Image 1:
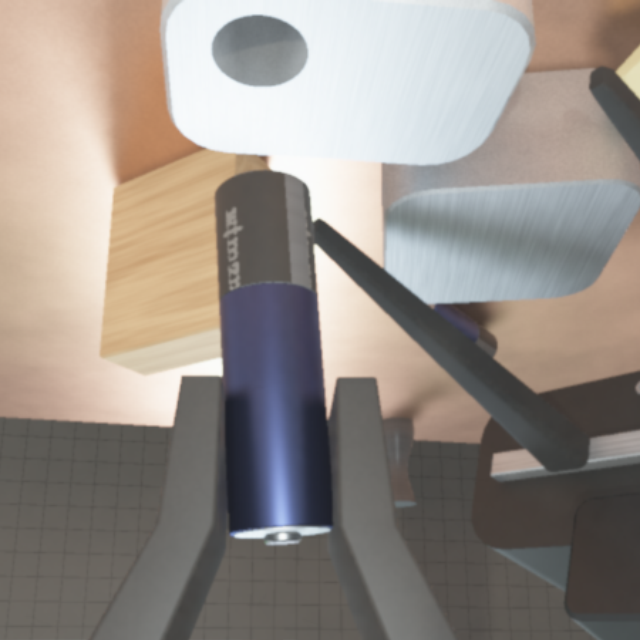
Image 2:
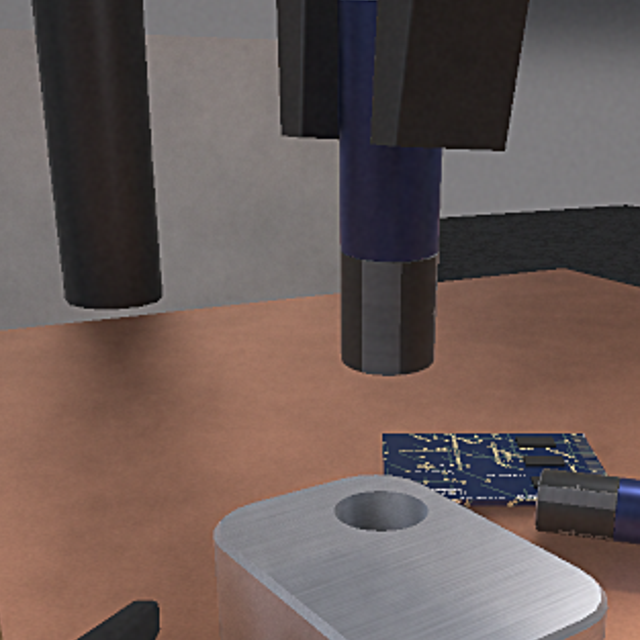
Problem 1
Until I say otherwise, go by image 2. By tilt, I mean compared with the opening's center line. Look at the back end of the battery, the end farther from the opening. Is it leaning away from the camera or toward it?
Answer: Toward it
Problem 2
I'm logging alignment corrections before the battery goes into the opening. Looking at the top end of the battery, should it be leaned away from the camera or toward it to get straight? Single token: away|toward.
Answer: away
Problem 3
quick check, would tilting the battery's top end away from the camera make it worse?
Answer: no
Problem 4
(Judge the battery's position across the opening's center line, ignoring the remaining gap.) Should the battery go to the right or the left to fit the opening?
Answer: It should go to the left.
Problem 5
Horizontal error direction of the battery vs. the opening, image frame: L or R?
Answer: R
